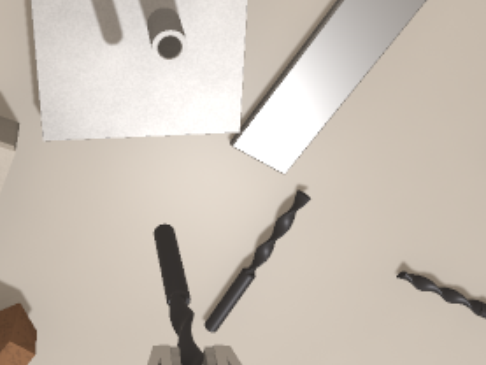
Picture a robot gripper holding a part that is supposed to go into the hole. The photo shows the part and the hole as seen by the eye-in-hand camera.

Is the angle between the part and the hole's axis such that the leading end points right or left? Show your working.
Leading end at (164, 232)
30 mm back along its center line: (180, 308)
If it were straight, that would be at (176, 312)
The difference has a component of 4.8 px right
At about 4.82 px/mm, that's 4.8 / 4.82 = 1.0 mm
Its rear end leans asin(1.0 / 30) = 2° that way, so its leading end points left
Final answer: Left
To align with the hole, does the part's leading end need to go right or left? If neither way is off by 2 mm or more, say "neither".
Right
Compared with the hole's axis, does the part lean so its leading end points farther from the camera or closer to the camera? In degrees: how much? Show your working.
Leading end at (164, 232)
30 mm back along its center line: (180, 308)
If it were straight, that would be at (176, 312)
The difference has a component of 3.9 px closer to the camera
At about 3.73 px/mm, that's 3.9 / 3.73 = 1.0 mm
Its rear end leans asin(1.0 / 30) = 2° that way, so its leading end points farther from the camera
Final answer: Farther, 2°
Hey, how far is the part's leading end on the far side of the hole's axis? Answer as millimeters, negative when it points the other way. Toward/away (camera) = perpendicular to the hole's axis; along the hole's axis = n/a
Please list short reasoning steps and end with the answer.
Leading end at (164, 232), hole at (169, 47)
Gap along the axis ≈ 32.1 mm
Pushed straight in, it lands at (153, 166)
Its miss has a component of 113.0 px farther from the camera
Scale that way ≈ 3.43 px/mm
Offset = 113.0 / 3.43 = 32.9 mm
Final answer: 32.9
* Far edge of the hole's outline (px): (171, 58)
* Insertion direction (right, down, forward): [-0.02, -0.52, 0.85]
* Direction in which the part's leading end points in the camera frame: [-0.04, -0.48, 0.87]
